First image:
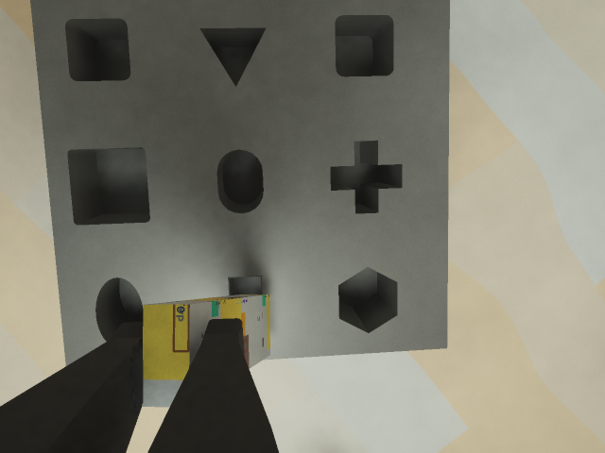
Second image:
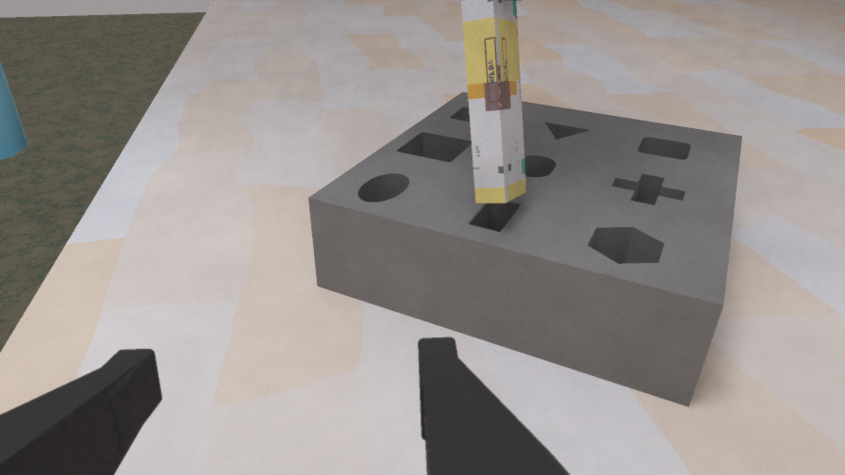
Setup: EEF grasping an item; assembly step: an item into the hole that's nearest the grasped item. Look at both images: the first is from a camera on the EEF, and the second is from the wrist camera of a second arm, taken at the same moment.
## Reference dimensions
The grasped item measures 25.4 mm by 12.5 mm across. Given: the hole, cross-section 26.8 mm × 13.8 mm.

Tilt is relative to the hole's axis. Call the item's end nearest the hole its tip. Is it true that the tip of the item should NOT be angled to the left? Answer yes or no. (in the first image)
no

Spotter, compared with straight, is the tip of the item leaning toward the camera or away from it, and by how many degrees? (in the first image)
Away from the camera, 13°

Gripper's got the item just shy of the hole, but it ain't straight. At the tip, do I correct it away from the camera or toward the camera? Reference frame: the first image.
Toward

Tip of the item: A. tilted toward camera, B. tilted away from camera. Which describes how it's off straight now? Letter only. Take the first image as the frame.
B

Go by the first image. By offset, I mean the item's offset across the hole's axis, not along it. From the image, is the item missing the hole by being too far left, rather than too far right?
No

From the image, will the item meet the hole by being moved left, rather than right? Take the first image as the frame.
Yes

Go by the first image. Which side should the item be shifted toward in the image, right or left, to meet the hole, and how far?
Left, 4 mm

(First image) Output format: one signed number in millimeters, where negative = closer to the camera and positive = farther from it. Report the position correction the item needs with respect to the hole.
-4

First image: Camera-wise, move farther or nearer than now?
Nearer

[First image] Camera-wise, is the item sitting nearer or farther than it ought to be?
farther
